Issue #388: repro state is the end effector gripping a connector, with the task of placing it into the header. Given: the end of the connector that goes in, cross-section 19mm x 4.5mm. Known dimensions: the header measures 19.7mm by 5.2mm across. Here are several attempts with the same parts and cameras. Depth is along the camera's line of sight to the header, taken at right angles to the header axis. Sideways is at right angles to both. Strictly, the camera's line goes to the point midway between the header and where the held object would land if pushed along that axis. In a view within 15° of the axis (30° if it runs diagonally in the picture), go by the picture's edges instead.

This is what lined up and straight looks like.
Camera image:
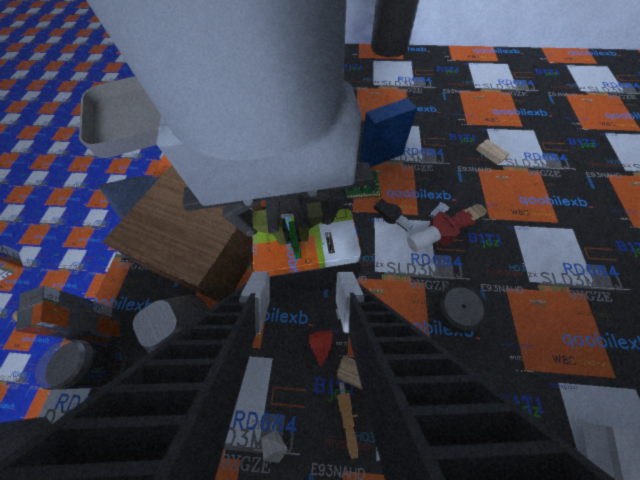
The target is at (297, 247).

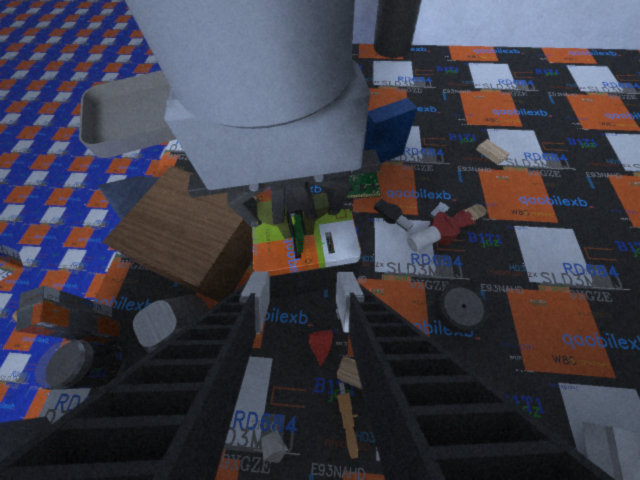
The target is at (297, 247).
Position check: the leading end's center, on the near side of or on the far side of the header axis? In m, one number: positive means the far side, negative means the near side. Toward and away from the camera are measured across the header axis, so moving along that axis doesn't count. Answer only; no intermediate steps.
0.0014
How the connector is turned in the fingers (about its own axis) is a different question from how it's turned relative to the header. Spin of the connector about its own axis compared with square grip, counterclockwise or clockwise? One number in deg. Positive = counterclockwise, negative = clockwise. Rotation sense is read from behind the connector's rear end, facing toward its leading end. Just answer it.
0
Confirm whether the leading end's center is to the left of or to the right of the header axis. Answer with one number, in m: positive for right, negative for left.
0.0024
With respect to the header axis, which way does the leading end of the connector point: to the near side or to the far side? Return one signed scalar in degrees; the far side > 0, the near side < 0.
-1

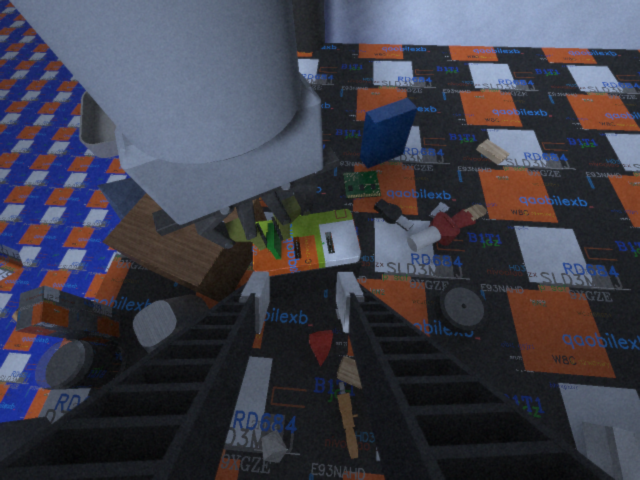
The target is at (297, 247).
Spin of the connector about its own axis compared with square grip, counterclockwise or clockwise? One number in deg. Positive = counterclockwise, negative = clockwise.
-22
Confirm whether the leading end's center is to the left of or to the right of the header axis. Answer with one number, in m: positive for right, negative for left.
-0.0141

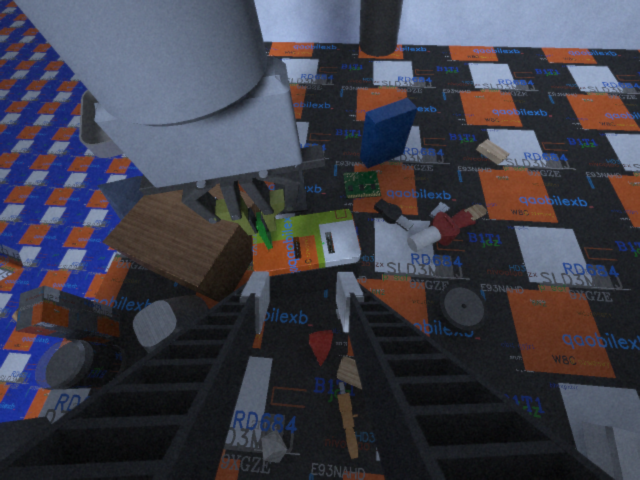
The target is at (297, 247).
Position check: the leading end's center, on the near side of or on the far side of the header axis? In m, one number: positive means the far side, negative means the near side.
0.0151
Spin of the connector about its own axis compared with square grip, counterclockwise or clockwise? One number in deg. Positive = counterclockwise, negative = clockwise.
5
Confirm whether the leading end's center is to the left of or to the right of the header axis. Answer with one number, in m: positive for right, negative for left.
-0.0190
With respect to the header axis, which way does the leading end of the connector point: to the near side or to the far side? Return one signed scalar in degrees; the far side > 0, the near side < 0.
-4

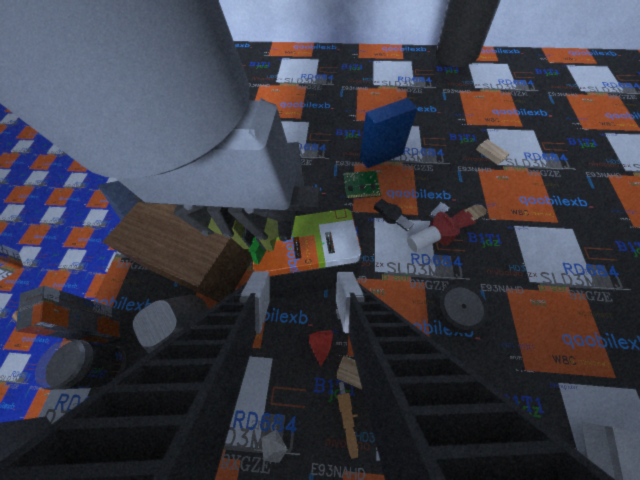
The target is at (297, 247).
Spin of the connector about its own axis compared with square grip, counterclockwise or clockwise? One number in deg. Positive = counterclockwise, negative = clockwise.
-13
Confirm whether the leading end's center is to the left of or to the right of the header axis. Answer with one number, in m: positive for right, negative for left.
-0.0277

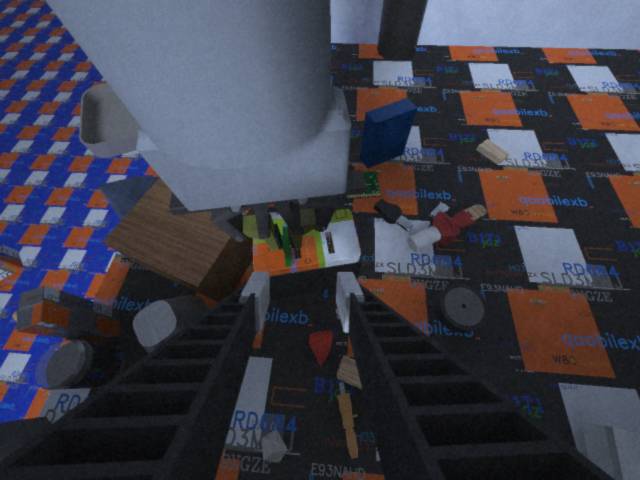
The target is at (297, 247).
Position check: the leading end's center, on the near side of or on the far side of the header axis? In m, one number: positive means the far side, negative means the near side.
-0.0066
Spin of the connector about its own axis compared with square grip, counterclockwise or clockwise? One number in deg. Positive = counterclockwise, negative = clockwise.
0
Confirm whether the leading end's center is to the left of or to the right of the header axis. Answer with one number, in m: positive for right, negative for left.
-0.0087
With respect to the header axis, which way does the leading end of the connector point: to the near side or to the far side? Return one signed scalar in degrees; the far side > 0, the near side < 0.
-9

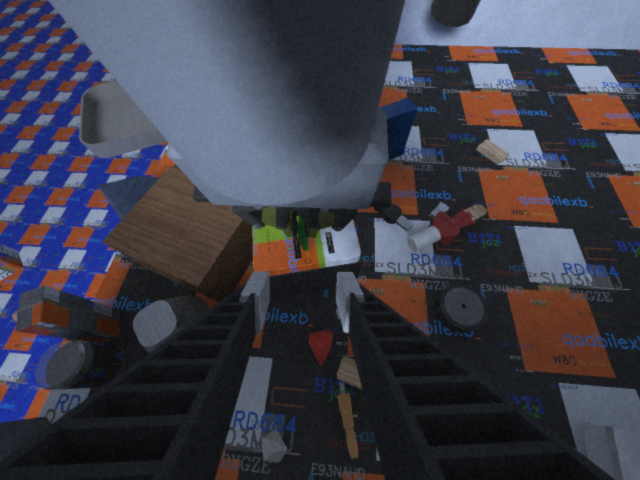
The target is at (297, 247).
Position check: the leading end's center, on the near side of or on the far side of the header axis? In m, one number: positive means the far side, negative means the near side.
0.0031
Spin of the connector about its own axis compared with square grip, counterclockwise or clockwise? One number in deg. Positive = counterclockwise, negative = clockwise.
3
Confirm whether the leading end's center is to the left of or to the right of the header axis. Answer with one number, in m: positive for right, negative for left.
0.0083
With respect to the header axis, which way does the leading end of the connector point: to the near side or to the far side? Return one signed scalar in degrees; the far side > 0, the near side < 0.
6

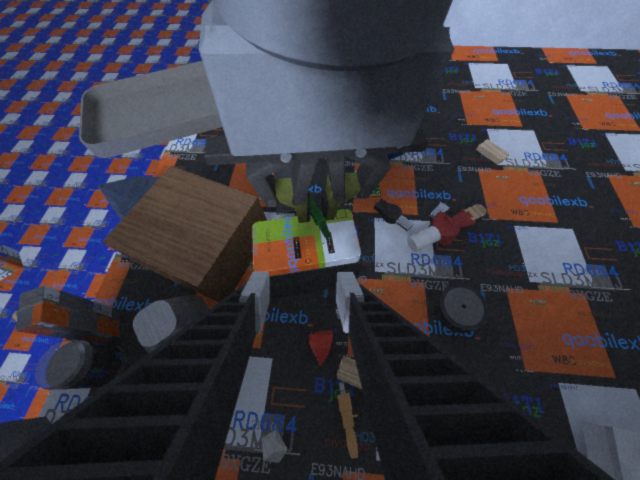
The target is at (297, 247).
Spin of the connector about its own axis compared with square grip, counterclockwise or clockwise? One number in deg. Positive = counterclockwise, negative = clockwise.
18
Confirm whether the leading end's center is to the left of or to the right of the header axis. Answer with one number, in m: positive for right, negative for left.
0.0213
